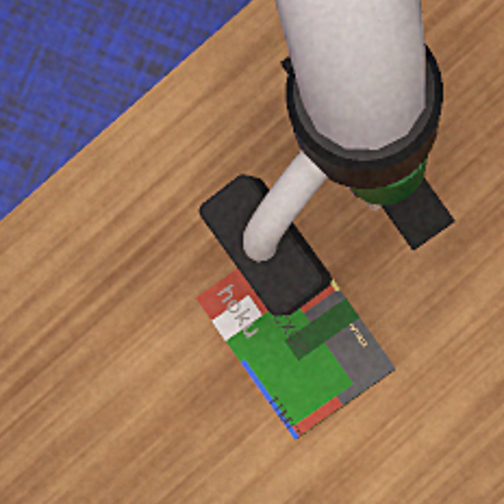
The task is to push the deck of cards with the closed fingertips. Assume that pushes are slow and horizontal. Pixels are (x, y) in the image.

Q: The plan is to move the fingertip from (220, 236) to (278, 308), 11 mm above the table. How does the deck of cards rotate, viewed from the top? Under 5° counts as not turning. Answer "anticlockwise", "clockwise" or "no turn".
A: no turn
